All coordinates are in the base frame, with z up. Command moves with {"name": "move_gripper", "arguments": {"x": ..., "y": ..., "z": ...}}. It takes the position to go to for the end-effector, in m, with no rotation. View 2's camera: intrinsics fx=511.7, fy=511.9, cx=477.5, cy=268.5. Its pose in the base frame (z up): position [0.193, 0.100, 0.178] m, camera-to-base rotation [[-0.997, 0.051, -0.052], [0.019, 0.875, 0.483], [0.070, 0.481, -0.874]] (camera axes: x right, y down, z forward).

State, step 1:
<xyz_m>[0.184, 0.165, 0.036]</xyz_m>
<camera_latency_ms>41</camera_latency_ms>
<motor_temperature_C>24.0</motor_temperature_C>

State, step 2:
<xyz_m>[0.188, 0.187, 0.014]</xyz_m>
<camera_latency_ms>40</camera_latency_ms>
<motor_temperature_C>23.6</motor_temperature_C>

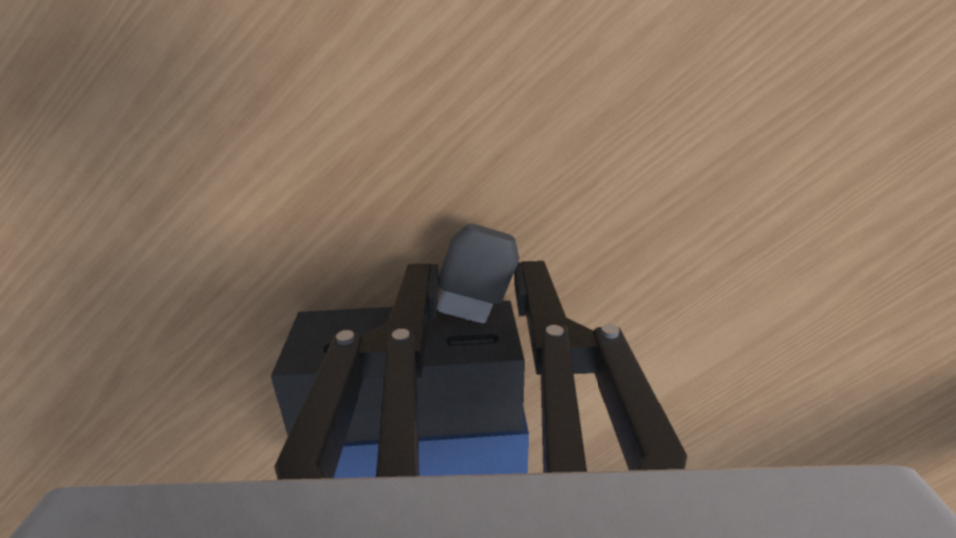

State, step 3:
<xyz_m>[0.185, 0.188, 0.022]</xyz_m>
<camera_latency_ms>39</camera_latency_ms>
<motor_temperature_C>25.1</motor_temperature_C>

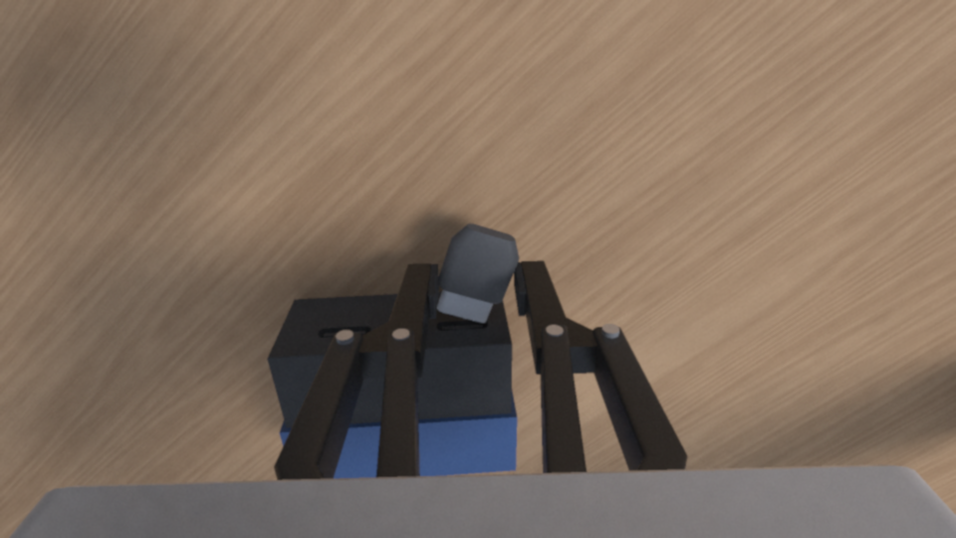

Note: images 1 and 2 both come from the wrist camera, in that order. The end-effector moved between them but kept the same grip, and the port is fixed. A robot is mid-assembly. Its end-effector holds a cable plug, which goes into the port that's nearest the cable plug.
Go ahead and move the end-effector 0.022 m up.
{"name": "move_gripper", "arguments": {"x": 0.185, "y": 0.188, "z": 0.044}}
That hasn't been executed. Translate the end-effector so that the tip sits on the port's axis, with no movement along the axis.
{"name": "move_gripper", "arguments": {"x": 0.185, "y": 0.188, "z": 0.023}}
